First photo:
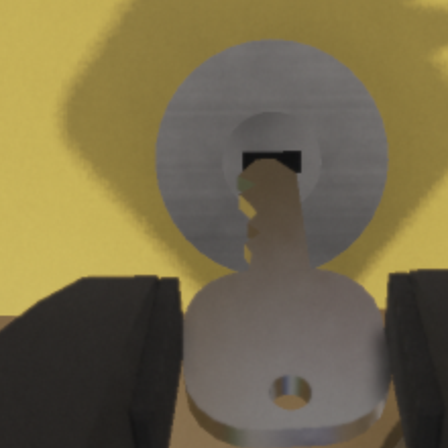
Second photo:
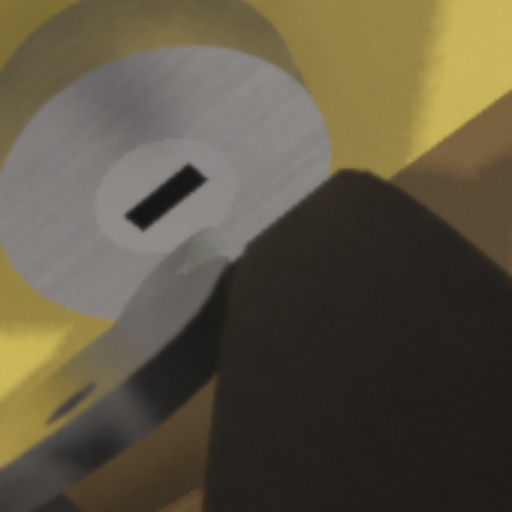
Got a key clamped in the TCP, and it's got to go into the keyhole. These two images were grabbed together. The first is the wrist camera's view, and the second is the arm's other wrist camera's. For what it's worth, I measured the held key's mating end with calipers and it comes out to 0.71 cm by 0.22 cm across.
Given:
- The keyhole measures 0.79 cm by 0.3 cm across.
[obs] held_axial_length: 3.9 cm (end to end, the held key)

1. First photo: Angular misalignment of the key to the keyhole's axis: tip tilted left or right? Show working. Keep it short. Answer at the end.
Tip at (265, 166)
30 mm back along its center line: (285, 358)
If it were straight, that would be at (271, 190)
The difference has a component of 17.1 px right
At about 10.75 px/mm, that's 17.1 / 10.75 = 1.6 mm
Its tail end leans asin(1.6 / 30) = 3° that way, so its tip points left
Final answer: left

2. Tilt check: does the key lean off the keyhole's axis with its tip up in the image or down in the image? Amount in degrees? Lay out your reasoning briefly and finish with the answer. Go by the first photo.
Tip at (265, 166)
30 mm back along its center line: (285, 358)
If it were straight, that would be at (271, 190)
The difference has a component of 179.5 px down in the image
At about 10.54 px/mm, that's 179.5 / 10.54 = 17.0 mm
Its tail end leans asin(17.0 / 30) = 35° that way, so its tip points up in the image
Final answer: up, 35 deg
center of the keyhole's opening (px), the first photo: (272, 162)
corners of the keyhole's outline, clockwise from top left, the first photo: (242, 151), (301, 150), (301, 173), (242, 174)
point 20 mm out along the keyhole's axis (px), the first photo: (276, 174)
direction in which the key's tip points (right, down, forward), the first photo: [-0.07, -0.76, 0.64]
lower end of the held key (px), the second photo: (194, 249)
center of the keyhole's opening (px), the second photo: (165, 197)
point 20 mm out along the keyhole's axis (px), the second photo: (219, 356)
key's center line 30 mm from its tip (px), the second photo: (109, 389)
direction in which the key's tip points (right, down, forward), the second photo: [0.24, -0.42, 0.87]
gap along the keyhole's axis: 7.9 mm
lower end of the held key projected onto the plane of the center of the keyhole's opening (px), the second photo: (174, 191)
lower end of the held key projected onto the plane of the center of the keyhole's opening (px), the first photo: (264, 162)
